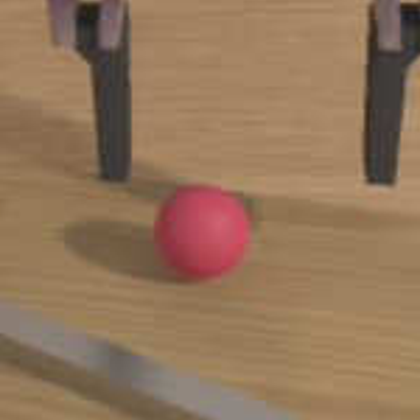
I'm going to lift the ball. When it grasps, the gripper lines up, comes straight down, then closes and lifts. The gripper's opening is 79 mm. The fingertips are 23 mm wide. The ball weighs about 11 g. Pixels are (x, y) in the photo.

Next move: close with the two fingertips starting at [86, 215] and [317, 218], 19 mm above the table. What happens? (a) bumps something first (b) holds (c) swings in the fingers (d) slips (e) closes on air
b
